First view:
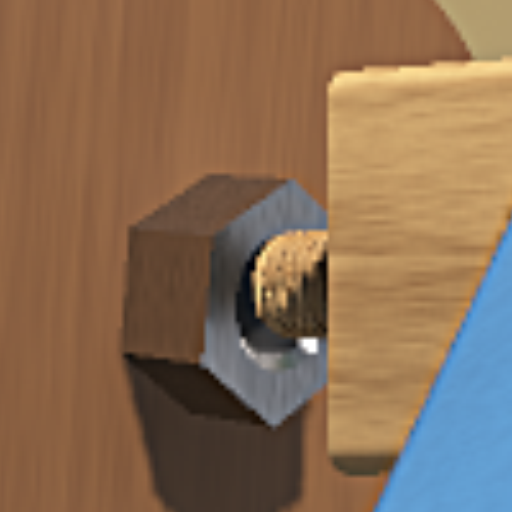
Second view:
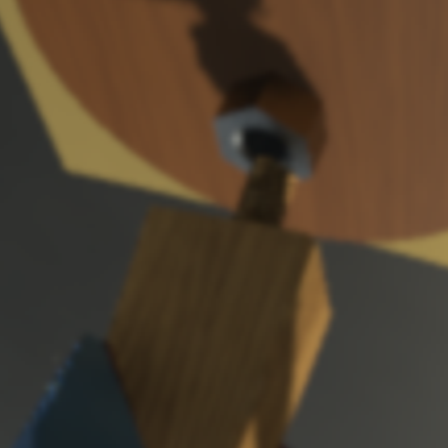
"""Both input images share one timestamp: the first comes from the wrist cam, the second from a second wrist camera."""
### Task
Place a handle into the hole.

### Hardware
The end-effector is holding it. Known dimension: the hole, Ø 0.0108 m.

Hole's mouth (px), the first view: (283, 302)
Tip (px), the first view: (290, 286)
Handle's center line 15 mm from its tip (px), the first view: (409, 280)
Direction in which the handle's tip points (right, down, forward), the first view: [-0.66, 0.08, 0.75]
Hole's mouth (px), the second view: (262, 148)
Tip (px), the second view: (273, 173)
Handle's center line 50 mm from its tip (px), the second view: (195, 397)
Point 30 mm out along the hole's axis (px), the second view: (205, 262)
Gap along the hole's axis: 4.2 mm
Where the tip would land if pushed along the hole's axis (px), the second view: (280, 158)
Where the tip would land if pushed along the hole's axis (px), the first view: (256, 283)

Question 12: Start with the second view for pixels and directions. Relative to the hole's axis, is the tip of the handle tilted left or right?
Left

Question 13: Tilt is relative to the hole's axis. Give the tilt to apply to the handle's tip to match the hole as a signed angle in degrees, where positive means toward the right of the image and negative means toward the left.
+6.4°

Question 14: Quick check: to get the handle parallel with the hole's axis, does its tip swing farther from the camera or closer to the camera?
Farther

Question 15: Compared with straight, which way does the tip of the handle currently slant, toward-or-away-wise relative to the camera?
Toward the camera
